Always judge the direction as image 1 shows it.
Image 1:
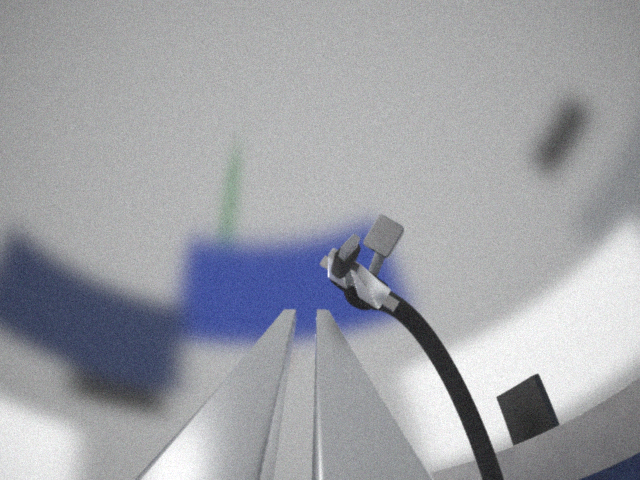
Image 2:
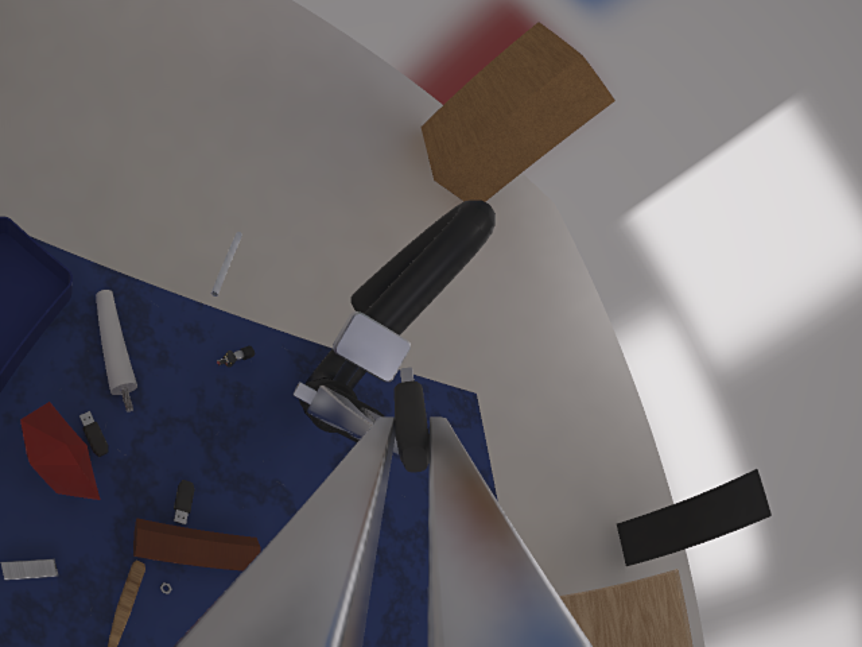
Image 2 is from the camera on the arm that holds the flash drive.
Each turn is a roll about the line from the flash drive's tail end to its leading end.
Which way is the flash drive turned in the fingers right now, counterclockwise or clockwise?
clockwise
